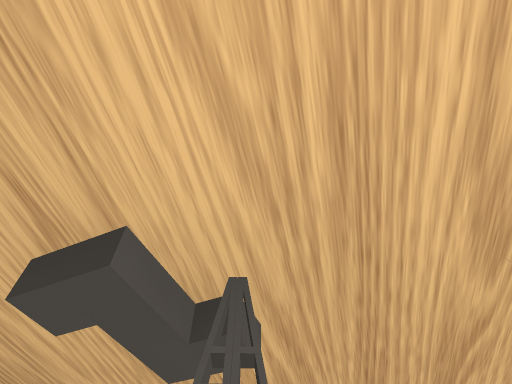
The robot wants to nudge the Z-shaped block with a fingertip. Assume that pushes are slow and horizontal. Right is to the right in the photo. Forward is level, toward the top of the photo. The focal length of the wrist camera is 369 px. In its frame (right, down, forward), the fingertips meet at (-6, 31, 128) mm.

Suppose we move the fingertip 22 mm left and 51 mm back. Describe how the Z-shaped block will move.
It slides, and turns clockwise by about 35° (seen from above).

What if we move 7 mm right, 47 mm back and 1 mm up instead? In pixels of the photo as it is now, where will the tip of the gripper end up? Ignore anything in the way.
(258, 355)
